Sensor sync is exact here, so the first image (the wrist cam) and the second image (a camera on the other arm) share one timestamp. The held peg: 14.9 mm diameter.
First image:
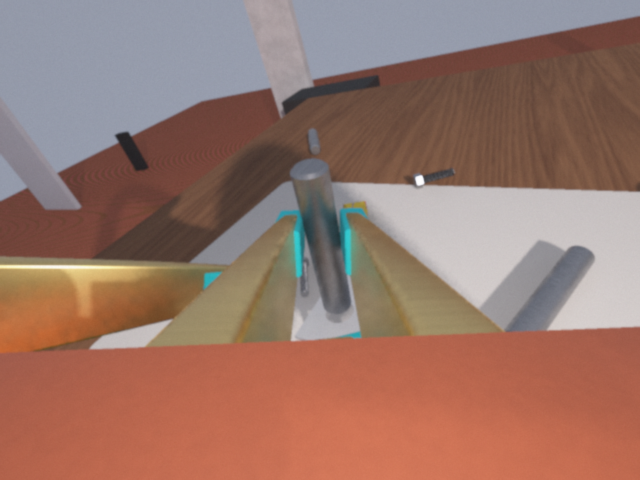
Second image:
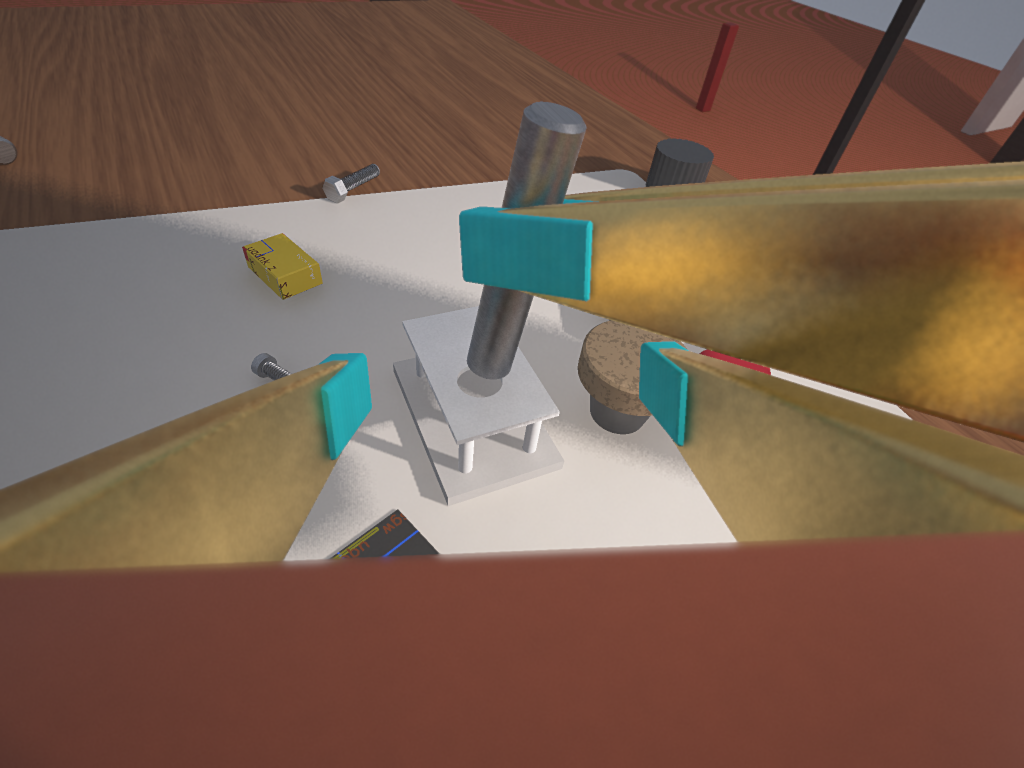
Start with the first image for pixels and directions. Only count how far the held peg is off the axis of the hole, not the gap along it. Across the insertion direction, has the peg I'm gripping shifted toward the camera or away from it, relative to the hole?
It has shifted toward the camera.
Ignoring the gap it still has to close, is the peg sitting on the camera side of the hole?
Yes
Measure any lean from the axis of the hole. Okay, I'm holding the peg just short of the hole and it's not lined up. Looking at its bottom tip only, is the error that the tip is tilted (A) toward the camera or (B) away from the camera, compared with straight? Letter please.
B
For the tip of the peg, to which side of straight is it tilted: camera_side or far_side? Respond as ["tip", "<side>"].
["tip", "far_side"]
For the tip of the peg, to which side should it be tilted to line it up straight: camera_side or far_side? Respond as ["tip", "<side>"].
["tip", "camera_side"]
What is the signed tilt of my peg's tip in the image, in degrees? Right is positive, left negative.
-4°
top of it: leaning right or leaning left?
right
